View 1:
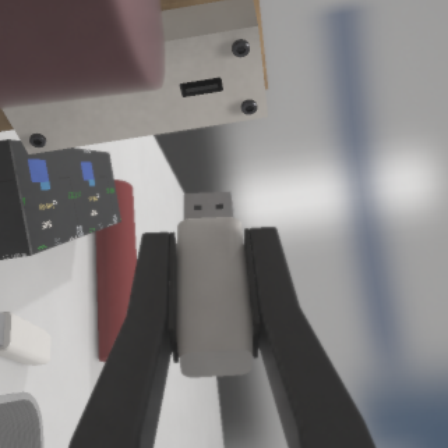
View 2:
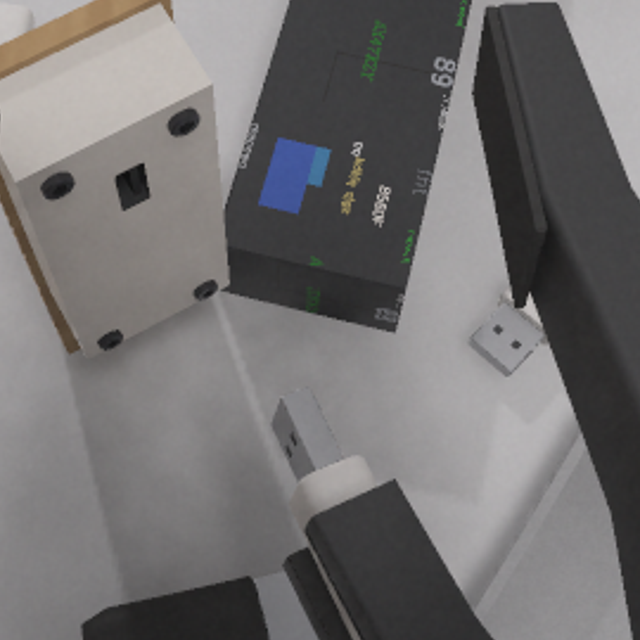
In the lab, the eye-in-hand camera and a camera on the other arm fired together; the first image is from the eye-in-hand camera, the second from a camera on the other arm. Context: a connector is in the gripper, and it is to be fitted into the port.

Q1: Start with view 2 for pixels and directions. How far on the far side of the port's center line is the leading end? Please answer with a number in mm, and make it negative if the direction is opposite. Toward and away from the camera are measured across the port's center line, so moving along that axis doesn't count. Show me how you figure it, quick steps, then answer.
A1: View 2: leading end at (289, 404), port at (132, 187)
View 1: leading end at (208, 198), port at (201, 87)
Let g be the gap along the axis, d the offset away from view 2's camera, and s the offset to the right in view 2
s ≈ 3.0 mm
In view 2 it looks 38.2 mm out along the axis: 0.9 g + 0.43 d = 38.2
In view 1 it looks -0.1 mm across the axis (right is positive): -0.96 d + 0.27 s = -0.1
Solving: g = 42.0 mm, d = 0.9 mm
Answer: 0.9
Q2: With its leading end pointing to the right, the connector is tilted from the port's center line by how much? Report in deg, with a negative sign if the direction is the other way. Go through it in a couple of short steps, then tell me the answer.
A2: Leading end at (289, 404)
10 mm back along its center line: (318, 466)
If it were straight, that would be at (325, 462)
The difference has a component of 8.1 px to the left
At about 7.1 px/mm, that's 8.1 / 7.1 = 1.1 mm
Its tail end leans asin(1.1 / 10) = 6° that way, so its leading end points to the right
Answer: 6
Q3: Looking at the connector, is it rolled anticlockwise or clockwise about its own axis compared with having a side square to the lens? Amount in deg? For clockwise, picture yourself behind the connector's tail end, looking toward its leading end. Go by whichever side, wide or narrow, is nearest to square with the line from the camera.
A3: clockwise, 15°
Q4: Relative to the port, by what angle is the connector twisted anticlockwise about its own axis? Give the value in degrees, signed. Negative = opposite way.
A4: -8
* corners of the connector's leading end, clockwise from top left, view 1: (183, 193), (231, 190), (231, 204), (184, 206)
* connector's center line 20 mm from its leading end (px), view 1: (210, 256)
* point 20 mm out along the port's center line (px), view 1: (204, 132)
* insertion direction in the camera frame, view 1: [-0.07, -0.78, 0.62]
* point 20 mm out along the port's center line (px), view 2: (195, 292)
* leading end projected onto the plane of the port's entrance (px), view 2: (151, 179)
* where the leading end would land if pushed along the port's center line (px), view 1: (201, 96)
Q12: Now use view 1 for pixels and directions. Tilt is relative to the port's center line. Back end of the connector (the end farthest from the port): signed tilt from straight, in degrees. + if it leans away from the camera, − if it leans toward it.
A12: -7°
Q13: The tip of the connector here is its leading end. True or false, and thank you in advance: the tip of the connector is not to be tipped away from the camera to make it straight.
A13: True
